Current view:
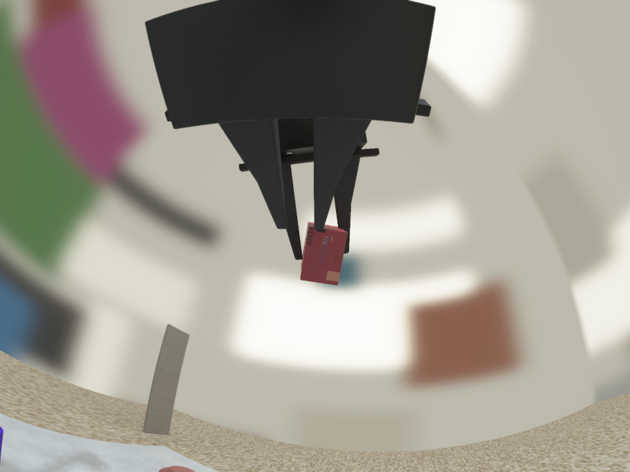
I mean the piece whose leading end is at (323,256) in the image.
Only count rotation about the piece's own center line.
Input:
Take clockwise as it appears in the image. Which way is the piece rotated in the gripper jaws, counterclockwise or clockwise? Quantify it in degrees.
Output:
Clockwise, 17°
